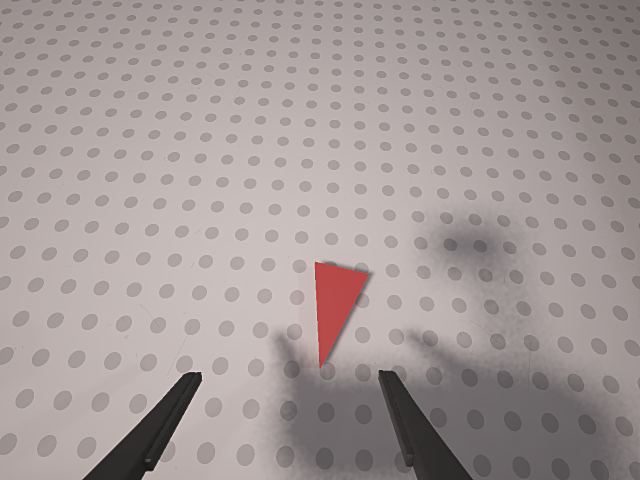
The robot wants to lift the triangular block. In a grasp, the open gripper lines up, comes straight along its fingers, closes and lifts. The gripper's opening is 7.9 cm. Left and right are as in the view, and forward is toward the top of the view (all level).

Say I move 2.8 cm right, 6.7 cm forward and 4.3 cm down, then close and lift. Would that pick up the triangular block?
No.

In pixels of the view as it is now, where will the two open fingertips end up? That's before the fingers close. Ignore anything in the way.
(283, 261) and (397, 261)

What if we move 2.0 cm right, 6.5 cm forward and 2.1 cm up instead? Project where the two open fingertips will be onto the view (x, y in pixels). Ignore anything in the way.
(251, 225) and (419, 225)

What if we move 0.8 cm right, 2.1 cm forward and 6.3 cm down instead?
(253, 333) and (367, 333)

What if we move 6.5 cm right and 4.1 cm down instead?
(338, 369) and (470, 368)

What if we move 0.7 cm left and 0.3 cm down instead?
(189, 373) and (361, 372)
